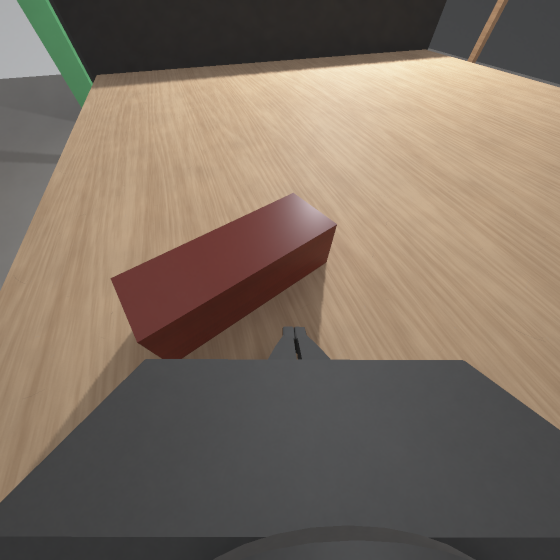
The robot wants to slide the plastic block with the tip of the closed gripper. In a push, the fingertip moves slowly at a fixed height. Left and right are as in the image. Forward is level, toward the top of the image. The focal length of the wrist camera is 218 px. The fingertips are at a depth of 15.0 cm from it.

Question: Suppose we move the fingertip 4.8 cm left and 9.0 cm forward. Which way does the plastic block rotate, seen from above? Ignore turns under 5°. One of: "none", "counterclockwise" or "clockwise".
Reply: counterclockwise
